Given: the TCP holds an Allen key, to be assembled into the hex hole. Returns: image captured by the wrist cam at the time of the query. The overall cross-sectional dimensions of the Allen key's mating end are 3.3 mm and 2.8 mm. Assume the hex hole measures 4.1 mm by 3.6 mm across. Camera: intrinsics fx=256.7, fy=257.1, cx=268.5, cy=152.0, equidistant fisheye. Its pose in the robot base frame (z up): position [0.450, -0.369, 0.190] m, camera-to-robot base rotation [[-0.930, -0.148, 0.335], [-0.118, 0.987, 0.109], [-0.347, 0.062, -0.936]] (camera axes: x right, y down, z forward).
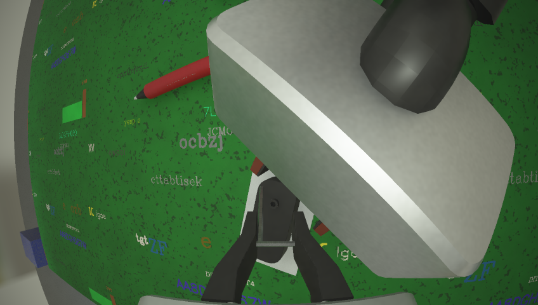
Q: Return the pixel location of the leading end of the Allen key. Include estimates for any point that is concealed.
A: (261, 187)
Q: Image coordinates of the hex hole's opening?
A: (273, 204)
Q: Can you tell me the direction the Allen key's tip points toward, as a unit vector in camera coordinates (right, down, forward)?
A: [0.00, -0.45, 0.89]
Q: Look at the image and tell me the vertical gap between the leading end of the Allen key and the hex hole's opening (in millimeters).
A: 1 mm
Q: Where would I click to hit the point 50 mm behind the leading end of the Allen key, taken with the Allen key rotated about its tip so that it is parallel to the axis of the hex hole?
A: (226, 204)
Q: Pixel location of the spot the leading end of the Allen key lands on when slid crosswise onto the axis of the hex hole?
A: (272, 204)
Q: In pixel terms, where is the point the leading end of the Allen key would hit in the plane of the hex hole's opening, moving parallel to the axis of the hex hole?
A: (262, 187)
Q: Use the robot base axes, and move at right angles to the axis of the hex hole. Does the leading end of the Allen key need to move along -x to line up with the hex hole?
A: Yes
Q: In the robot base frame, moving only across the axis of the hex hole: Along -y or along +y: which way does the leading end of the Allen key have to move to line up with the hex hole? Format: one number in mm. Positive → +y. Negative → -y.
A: +11
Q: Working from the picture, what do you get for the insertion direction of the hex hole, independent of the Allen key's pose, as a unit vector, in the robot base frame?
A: [0.00, 0.00, -1.00]
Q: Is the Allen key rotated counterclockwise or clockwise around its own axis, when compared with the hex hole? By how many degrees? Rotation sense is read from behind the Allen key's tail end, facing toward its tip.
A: Can't tell exactly from this view: probably between 11 degrees clockwise and 43 degrees counterclockwise. A closer look or another angle would help.
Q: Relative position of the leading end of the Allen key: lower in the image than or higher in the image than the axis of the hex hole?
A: Higher
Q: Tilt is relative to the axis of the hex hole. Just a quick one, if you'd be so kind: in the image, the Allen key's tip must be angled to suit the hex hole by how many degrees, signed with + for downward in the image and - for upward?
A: +23°
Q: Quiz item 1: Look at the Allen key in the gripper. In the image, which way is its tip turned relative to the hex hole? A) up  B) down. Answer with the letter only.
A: A
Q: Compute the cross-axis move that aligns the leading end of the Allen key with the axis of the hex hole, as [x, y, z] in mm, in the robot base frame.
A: [-9.6, 10.6, 0.0]
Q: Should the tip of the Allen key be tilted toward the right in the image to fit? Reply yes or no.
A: yes
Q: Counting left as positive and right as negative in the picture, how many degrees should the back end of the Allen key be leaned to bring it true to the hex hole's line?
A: 19°
